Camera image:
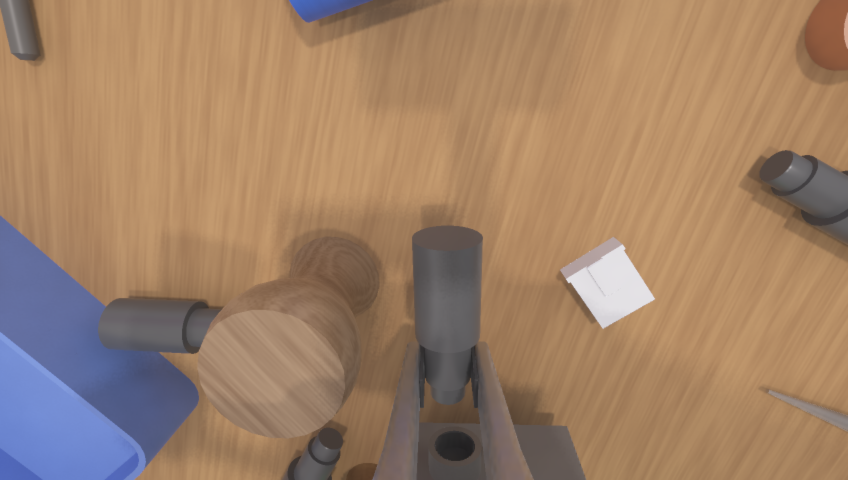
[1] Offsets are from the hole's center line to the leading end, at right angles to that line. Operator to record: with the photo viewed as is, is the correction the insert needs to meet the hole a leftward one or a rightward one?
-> Rightward
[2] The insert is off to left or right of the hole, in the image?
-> Left
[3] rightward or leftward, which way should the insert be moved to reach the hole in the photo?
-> rightward
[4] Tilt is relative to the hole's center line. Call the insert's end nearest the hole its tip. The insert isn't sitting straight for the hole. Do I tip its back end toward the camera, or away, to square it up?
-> Away
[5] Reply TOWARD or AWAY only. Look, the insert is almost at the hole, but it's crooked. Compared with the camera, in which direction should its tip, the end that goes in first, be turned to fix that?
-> TOWARD
